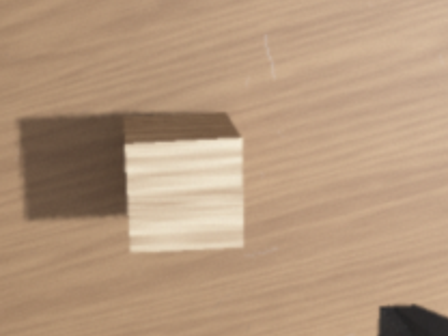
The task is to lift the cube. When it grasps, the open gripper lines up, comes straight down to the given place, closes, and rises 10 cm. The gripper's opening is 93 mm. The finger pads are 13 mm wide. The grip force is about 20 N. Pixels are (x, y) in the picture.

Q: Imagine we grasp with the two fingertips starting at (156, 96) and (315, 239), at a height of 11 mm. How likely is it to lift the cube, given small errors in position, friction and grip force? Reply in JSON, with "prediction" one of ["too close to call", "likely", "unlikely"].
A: {"prediction": "unlikely"}
